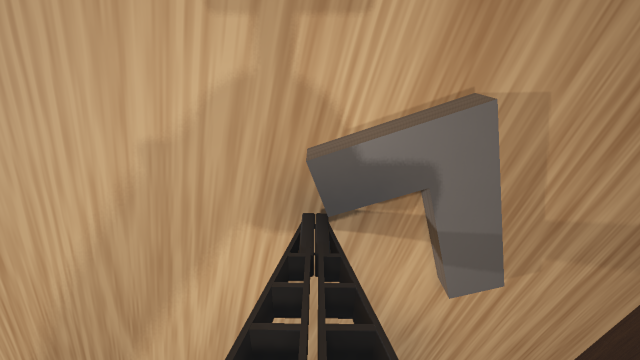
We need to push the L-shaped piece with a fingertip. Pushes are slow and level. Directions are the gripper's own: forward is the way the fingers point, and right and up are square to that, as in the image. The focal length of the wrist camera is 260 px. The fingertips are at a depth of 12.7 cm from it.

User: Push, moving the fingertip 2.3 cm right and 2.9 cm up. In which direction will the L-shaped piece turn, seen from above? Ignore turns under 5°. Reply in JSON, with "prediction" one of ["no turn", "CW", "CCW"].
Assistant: {"prediction": "CW"}

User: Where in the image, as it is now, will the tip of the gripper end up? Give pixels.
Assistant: (368, 170)

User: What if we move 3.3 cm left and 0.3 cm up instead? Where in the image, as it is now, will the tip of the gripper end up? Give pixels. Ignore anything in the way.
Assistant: (247, 216)
